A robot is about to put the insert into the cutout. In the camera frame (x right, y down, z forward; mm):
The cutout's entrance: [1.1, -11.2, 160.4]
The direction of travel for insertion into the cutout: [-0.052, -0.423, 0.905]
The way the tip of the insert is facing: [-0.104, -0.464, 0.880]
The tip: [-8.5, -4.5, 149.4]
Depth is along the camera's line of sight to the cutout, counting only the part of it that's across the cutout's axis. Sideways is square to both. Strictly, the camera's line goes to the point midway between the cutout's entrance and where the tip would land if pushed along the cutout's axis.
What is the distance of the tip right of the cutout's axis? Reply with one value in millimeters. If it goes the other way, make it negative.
-10.2

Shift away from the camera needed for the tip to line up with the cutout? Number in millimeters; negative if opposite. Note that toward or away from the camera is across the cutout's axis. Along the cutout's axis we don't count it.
-0.7

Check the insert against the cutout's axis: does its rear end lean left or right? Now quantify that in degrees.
Right, 3°

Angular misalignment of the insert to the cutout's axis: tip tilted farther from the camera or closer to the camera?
Closer
